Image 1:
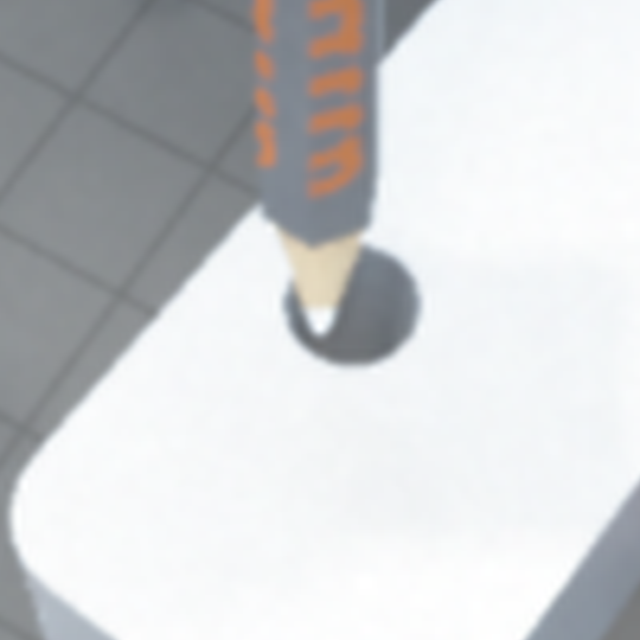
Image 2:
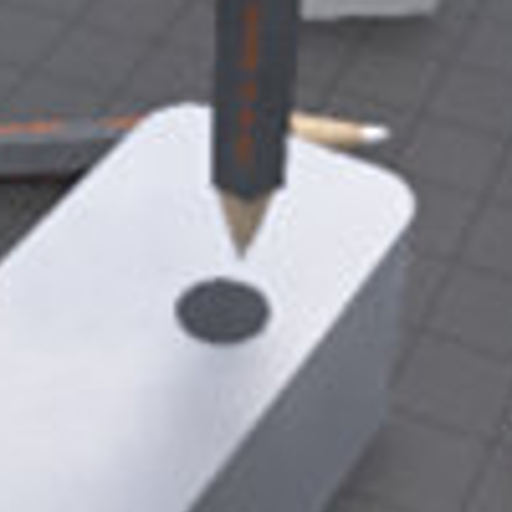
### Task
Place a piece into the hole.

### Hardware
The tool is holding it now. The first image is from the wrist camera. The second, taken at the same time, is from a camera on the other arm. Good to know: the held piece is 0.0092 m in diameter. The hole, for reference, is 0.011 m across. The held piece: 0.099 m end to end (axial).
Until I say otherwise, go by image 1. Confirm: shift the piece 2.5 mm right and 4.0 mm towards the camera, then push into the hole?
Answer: Not yet. That move goes the wrong way. Tilt the piece's top 10° towards the camera, pivoting on its leading end. Shift the piece 2.5 mm right and 4.0 mm away from the camera. Then guide it straight in.
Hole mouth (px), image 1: (352, 304)
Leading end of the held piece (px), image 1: (319, 328)
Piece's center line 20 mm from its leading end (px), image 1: (319, 157)
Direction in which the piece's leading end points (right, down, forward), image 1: [0.00, 0.69, 0.72]
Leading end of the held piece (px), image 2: (241, 258)
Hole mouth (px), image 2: (222, 310)
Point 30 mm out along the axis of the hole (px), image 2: (228, 95)
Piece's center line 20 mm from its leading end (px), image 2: (249, 141)
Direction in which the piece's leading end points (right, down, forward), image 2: [0.05, 0.63, 0.78]
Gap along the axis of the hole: 4.0 mm
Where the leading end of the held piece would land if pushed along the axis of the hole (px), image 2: (240, 284)
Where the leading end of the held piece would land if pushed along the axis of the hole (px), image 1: (320, 350)
